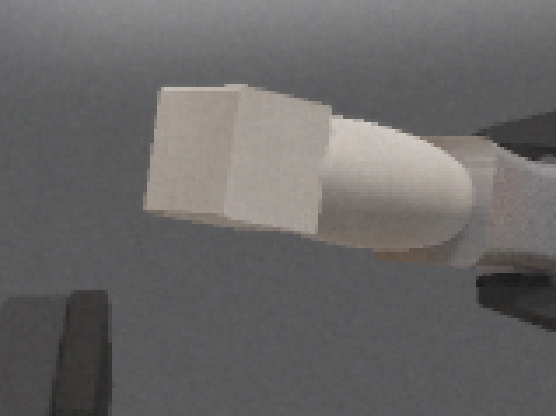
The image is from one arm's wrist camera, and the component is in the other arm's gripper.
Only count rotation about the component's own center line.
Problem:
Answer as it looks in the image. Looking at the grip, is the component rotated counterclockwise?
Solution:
No

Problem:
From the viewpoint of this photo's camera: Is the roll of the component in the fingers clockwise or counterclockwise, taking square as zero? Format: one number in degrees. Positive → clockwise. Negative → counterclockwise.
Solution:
10.3

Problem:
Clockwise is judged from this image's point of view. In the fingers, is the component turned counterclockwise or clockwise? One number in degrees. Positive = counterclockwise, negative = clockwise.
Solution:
-10.3

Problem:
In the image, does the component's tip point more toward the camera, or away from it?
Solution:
Toward
